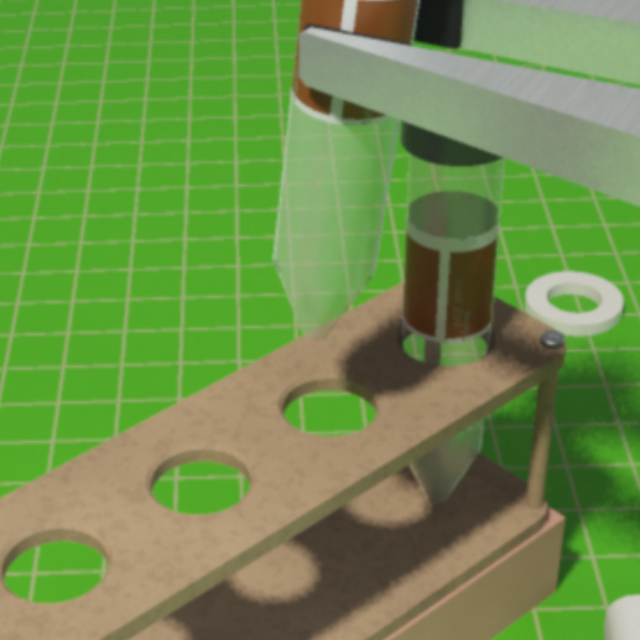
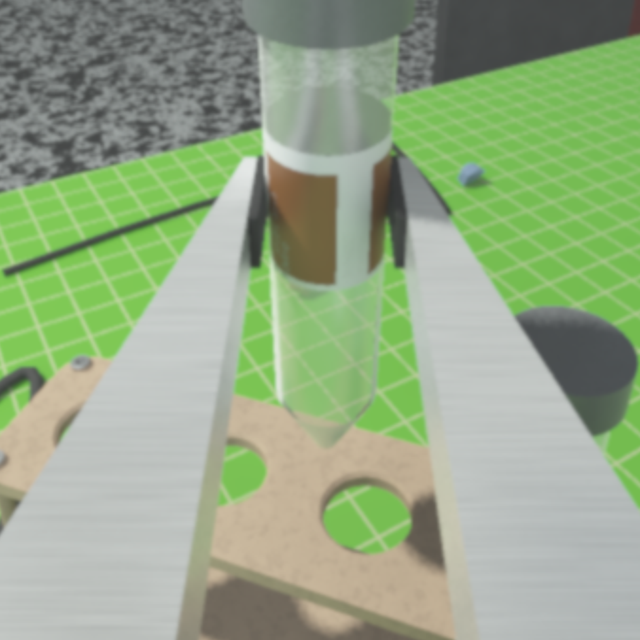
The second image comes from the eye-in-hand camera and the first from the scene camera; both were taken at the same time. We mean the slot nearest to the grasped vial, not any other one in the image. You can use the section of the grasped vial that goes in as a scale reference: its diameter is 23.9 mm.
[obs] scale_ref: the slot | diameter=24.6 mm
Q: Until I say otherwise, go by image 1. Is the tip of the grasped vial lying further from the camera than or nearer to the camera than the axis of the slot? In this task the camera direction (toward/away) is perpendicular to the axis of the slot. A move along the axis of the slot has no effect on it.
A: nearer

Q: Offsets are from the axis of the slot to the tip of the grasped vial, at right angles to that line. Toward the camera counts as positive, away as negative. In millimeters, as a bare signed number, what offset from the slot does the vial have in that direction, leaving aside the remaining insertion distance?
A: 10.8

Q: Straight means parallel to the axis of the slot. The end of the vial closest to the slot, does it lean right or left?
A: It leans left.

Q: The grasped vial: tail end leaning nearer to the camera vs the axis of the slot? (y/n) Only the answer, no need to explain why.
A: yes

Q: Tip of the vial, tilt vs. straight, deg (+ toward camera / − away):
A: -3°
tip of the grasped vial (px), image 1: (314, 333)
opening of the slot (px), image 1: (329, 403)
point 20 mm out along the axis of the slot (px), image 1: (330, 340)
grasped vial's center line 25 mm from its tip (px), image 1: (326, 248)
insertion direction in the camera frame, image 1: [0.04, 0.80, 0.60]
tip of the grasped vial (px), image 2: (326, 438)
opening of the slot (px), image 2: (367, 510)
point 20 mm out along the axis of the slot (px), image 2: (369, 460)
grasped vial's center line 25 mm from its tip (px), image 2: (326, 374)
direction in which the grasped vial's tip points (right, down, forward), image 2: [0.00, 0.81, 0.59]
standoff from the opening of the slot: 29.9 mm
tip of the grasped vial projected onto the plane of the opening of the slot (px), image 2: (326, 515)
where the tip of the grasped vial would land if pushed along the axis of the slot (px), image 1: (315, 429)

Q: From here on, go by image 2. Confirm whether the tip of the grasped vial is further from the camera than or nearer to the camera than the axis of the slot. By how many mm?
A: 2.0 mm nearer

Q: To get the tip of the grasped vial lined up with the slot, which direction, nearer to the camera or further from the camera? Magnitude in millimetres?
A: 2.0 mm further
